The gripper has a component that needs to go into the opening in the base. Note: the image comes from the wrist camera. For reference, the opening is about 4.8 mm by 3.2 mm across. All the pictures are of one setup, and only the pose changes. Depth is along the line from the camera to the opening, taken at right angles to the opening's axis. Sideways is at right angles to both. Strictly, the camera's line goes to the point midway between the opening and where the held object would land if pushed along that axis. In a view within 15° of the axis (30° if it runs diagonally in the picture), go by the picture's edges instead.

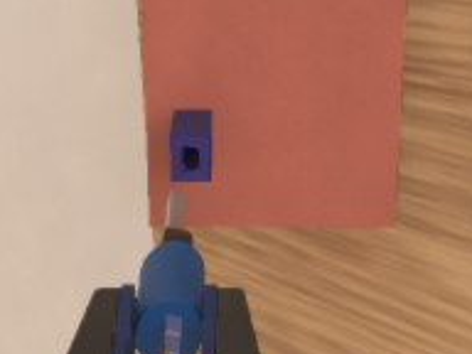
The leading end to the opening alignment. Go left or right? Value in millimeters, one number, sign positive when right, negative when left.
1.5
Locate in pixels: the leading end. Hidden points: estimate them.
[176, 202]

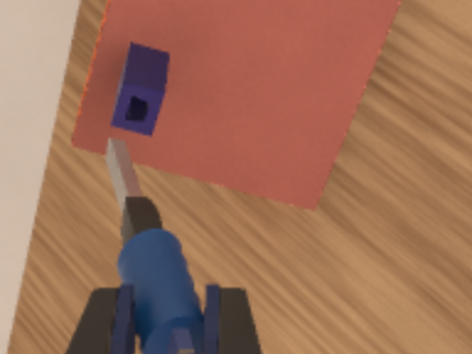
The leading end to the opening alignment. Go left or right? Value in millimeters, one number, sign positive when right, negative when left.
2.5
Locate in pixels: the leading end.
[115, 148]

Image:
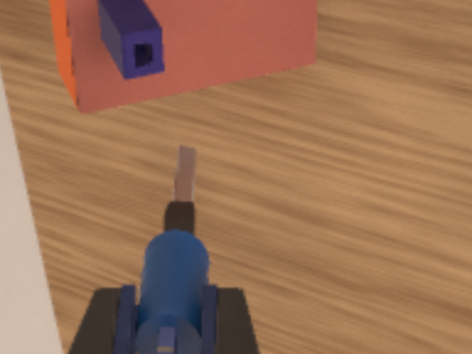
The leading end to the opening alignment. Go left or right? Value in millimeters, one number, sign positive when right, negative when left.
2.4
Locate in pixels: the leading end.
[187, 156]

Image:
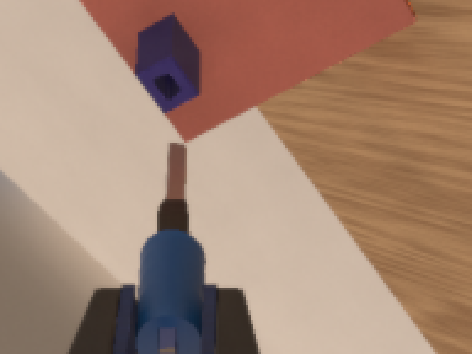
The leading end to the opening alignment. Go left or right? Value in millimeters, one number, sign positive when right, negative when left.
-1.9
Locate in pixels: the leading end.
[177, 152]

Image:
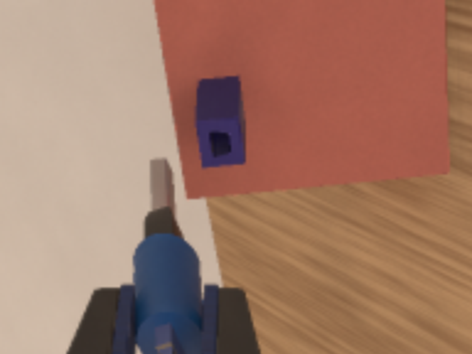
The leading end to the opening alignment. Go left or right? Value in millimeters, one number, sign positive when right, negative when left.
9.2
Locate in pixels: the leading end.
[161, 168]

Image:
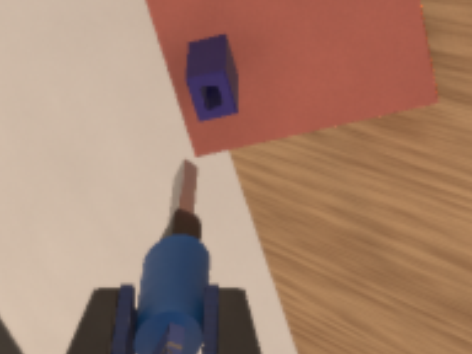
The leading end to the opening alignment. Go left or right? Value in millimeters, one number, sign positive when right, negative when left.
3.5
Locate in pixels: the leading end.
[186, 171]

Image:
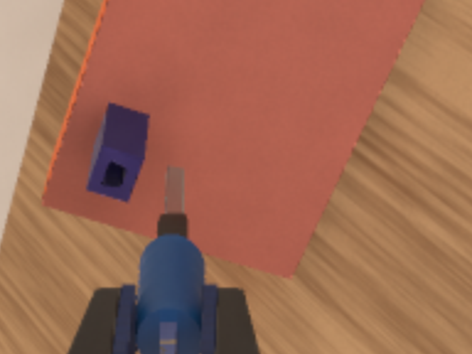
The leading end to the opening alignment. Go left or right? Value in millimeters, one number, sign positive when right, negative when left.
-9.8
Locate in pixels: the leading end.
[175, 177]

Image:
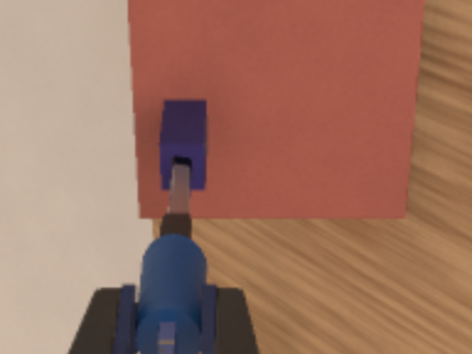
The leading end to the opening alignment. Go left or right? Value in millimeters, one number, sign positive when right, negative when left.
0.0
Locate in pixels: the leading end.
[181, 175]
